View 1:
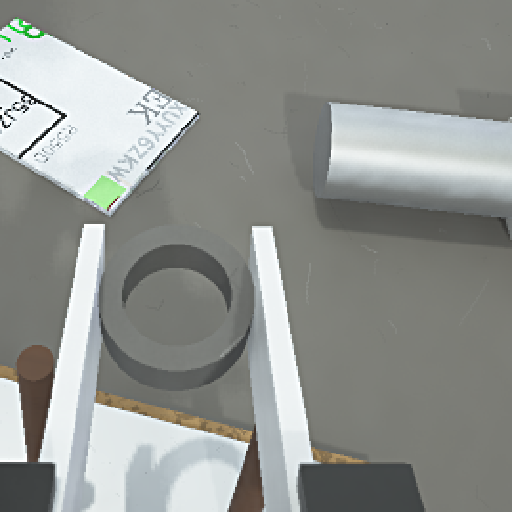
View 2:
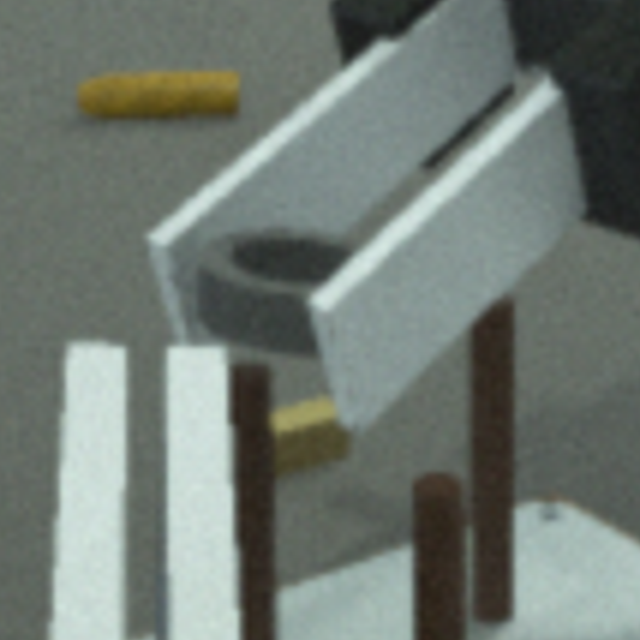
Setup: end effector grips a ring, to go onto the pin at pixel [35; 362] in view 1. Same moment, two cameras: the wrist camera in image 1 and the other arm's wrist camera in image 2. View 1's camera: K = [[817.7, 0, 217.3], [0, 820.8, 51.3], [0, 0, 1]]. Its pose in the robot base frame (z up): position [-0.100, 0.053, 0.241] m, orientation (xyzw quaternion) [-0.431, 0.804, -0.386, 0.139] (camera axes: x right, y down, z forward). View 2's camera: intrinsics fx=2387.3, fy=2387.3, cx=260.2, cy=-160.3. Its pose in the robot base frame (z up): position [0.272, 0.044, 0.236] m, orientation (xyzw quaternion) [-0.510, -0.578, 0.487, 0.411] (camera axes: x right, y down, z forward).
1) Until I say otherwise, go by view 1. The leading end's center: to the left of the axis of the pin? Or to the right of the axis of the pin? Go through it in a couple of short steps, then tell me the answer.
Leading end at (176, 315), pin at (35, 362)
Gap along the axis ≈ 17.1 mm
Pushed straight on, it lands at (169, 362)
Its miss has a component of 134.0 px to the right
Scale that way ≈ 5.25 px/mm
Offset = 134.0 / 5.25 = 25.5 mm
Answer: right

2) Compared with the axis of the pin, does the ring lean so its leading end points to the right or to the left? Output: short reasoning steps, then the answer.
Leading end at (176, 315)
10 mm back along its center line: (177, 289)
If it were straight, that would be at (180, 285)
The difference has a component of 3.0 px to the left
At about 5.81 px/mm, that's 3.0 / 5.81 = 0.5 mm
Its top leans asin(0.5 / 10) = 3° that way, so its leading end points to the right
Answer: right

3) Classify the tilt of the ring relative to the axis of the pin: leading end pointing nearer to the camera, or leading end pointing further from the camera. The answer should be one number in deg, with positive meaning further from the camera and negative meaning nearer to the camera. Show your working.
Leading end at (176, 315)
10 mm back along its center line: (177, 289)
If it were straight, that would be at (180, 285)
The difference has a component of 3.8 px nearer to the camera
At about 5.17 px/mm, that's 3.8 / 5.17 = 0.7 mm
Its top leans asin(0.7 / 10) = 4° that way, so its leading end points further from the camera
Answer: 4
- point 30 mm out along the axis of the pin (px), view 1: (28, 273)
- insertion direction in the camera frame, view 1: [-0.11, 0.74, 0.66]
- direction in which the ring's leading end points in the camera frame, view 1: [-0.06, 0.69, 0.72]
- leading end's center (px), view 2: (292, 319)
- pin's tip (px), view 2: (438, 484)
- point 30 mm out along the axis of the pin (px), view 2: (437, 272)
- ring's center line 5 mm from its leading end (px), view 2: (294, 285)
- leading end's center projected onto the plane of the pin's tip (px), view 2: (294, 432)

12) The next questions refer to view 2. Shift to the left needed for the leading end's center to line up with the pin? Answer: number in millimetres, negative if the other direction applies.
-19.8

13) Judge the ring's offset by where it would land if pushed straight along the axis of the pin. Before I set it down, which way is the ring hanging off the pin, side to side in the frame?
Left
